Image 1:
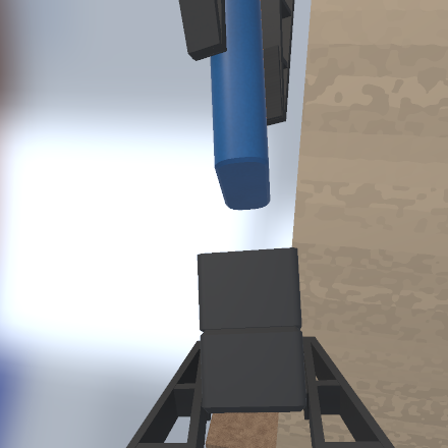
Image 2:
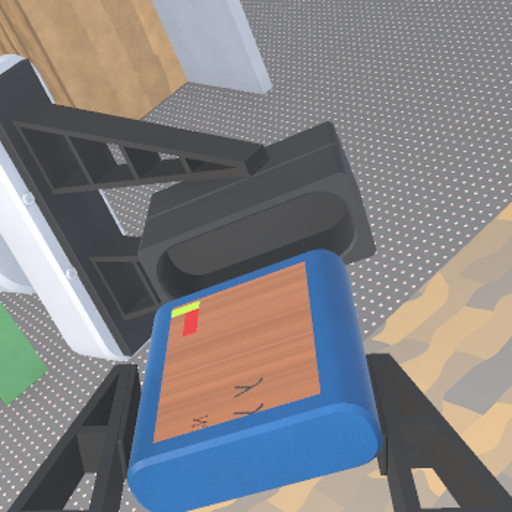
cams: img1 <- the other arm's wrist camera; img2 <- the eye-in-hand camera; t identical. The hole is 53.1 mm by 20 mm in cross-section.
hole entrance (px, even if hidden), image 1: (251, 270)
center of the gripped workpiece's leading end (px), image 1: (245, 188)
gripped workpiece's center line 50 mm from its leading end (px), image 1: (237, 35)
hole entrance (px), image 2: (253, 253)
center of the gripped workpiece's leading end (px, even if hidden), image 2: (248, 300)
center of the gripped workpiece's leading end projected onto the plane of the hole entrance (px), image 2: (248, 252)
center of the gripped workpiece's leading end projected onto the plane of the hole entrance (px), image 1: (248, 270)

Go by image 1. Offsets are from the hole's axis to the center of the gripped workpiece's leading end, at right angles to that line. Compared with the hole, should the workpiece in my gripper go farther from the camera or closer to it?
It should go farther from the camera.

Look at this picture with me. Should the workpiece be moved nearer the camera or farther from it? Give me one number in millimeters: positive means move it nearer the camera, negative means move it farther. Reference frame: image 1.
-1 mm

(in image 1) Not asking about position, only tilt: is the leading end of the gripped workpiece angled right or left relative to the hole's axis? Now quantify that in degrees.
0.0°

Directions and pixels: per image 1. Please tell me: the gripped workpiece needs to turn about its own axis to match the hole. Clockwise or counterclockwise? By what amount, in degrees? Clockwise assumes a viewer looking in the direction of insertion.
0.0°

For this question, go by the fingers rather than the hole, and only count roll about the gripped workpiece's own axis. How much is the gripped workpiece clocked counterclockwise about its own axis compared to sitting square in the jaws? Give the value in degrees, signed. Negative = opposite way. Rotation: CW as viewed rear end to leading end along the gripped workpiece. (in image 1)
18.7

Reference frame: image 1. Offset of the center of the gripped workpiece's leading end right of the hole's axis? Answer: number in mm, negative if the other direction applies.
-1

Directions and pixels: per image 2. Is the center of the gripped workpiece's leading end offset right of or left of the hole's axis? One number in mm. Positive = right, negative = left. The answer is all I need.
-1

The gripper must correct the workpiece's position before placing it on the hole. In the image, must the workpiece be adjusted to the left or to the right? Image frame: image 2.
To the right
